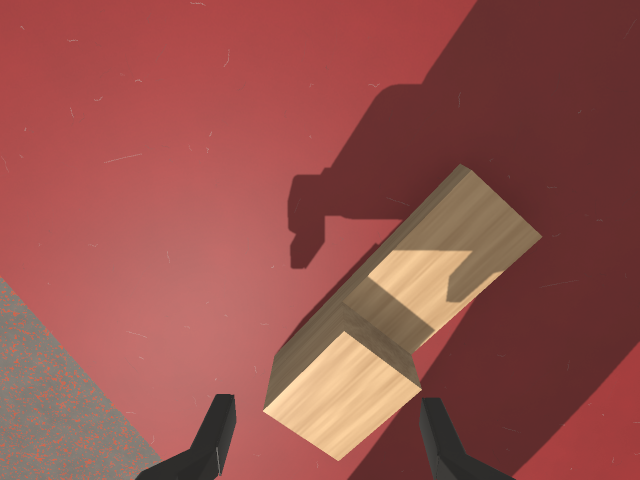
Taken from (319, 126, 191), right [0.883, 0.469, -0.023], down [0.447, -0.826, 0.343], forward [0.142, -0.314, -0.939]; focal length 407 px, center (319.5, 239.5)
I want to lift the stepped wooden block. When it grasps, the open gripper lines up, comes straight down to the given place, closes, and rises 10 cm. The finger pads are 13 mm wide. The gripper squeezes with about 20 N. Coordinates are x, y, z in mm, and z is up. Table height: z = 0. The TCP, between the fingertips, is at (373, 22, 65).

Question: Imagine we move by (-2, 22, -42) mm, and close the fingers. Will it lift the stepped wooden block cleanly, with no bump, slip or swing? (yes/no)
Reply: no

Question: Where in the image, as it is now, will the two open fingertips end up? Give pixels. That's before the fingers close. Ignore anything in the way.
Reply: (269, 308) and (422, 310)

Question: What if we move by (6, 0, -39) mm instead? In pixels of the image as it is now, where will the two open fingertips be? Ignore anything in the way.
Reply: (263, 354) and (413, 356)

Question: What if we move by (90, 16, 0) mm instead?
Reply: (450, 465) and (628, 469)

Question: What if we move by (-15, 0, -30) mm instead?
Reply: (220, 346) and (378, 348)
